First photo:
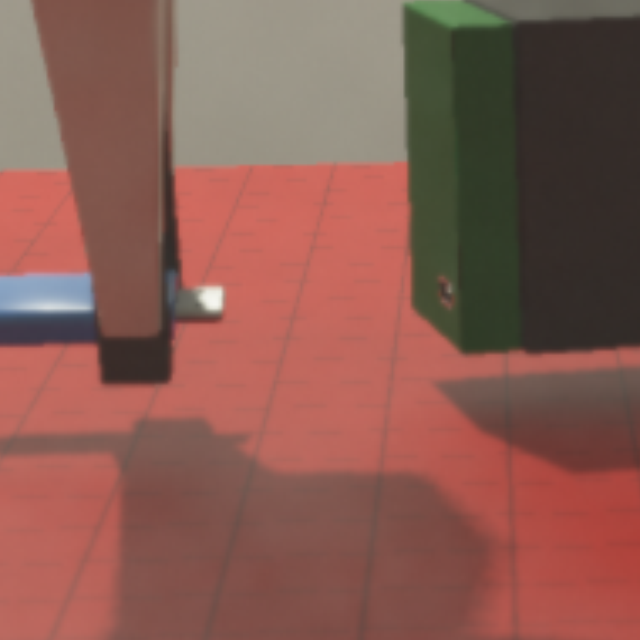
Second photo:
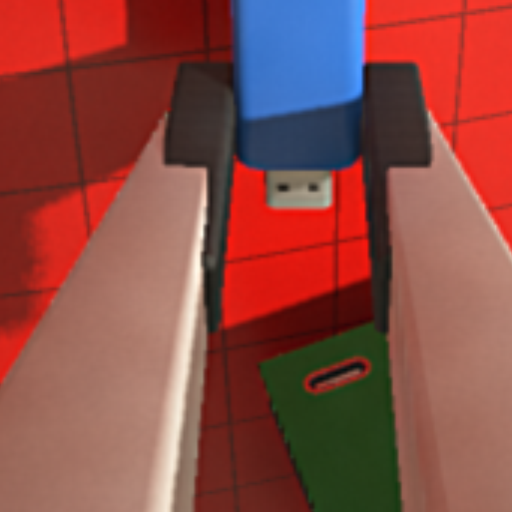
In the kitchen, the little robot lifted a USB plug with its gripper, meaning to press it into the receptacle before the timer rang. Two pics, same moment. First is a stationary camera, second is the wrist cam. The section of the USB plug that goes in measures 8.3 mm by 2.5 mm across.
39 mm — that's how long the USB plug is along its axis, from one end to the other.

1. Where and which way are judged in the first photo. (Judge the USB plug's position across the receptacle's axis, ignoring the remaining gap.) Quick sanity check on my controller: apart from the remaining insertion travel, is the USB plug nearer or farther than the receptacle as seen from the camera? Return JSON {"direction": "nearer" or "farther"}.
{"direction": "farther"}

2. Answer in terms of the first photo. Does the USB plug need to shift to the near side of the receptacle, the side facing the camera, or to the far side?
near

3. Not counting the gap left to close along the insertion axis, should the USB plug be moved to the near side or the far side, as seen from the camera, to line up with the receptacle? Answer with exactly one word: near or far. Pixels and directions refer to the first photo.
near

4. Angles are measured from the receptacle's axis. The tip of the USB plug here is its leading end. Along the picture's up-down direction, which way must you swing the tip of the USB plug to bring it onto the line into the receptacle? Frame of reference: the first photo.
Upward

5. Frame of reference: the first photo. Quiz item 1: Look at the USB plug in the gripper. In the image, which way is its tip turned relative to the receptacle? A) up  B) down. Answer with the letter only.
B

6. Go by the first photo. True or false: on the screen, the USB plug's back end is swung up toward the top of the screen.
True

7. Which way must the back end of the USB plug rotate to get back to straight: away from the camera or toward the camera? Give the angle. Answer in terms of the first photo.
Toward the camera, 12°

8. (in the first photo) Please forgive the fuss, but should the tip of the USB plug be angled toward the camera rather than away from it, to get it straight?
No

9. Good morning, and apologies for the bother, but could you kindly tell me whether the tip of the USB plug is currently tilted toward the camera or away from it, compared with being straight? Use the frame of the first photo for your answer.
Toward
